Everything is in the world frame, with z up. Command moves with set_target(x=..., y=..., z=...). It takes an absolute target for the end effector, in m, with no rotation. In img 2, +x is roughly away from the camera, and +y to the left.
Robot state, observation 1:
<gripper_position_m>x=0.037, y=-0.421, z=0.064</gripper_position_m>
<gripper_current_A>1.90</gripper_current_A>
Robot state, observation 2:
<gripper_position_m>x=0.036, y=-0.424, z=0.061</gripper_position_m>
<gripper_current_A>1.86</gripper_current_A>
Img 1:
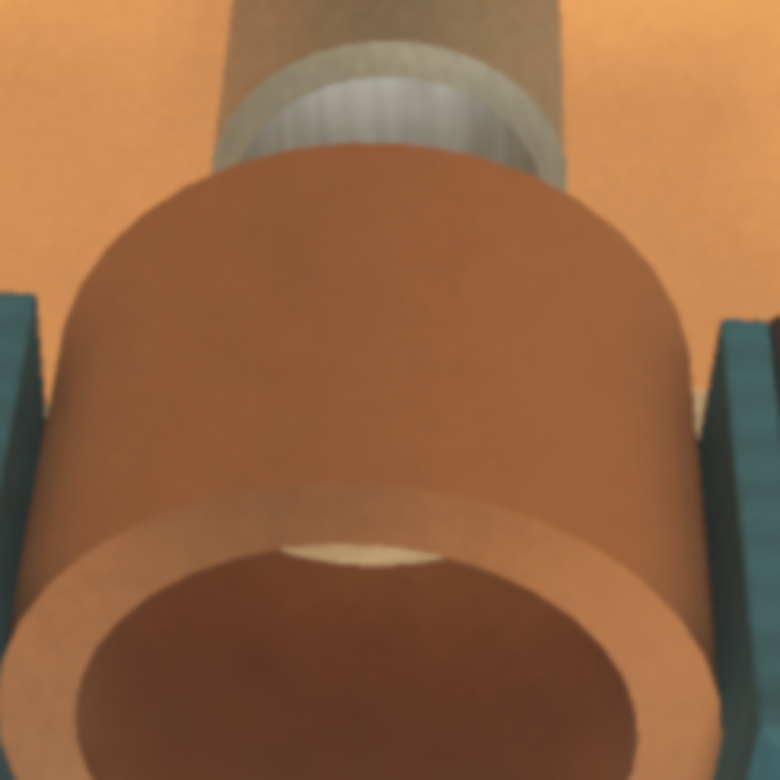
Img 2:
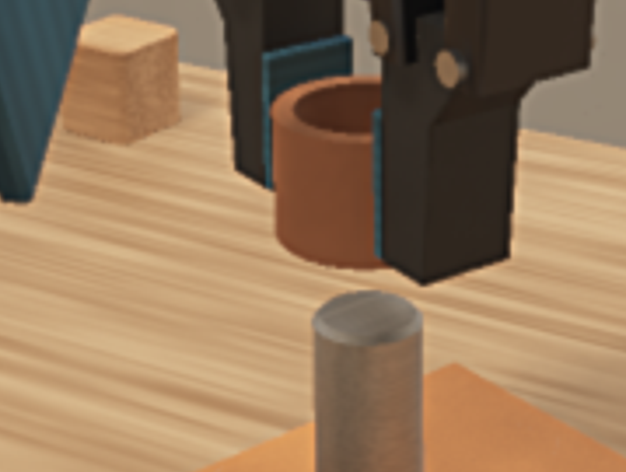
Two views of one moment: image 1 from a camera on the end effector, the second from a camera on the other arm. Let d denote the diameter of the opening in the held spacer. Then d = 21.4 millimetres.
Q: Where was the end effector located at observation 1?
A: x=0.037, y=-0.421, z=0.064
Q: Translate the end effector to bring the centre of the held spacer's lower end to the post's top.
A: set_target(x=0.036, y=-0.424, z=0.047)
